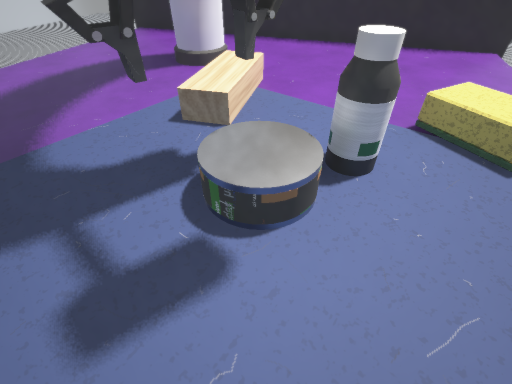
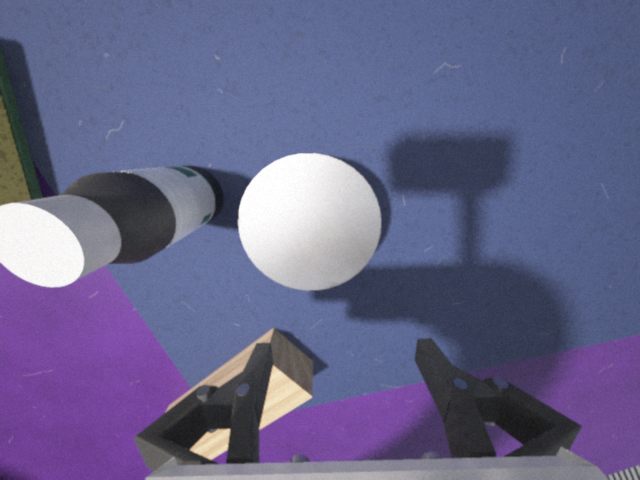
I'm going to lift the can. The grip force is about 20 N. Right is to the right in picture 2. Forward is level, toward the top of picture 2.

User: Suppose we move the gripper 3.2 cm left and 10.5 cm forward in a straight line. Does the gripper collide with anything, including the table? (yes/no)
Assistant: no
